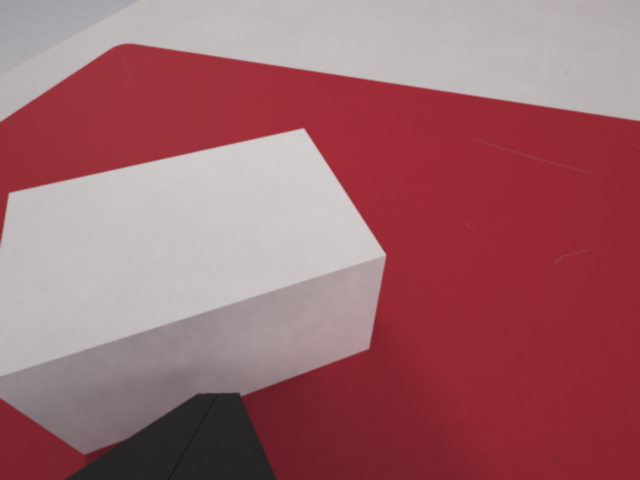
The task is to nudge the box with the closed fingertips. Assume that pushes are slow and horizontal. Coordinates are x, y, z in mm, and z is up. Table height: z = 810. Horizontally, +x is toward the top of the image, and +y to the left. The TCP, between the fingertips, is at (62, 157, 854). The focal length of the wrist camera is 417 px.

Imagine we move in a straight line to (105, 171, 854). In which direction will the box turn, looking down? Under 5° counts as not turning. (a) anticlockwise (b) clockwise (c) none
c

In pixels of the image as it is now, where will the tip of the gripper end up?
(199, 274)

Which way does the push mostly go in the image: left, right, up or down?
up

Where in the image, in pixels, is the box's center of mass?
(203, 277)

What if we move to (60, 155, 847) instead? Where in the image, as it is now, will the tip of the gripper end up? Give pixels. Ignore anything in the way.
(237, 439)

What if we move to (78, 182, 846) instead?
(146, 369)

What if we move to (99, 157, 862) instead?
(237, 274)
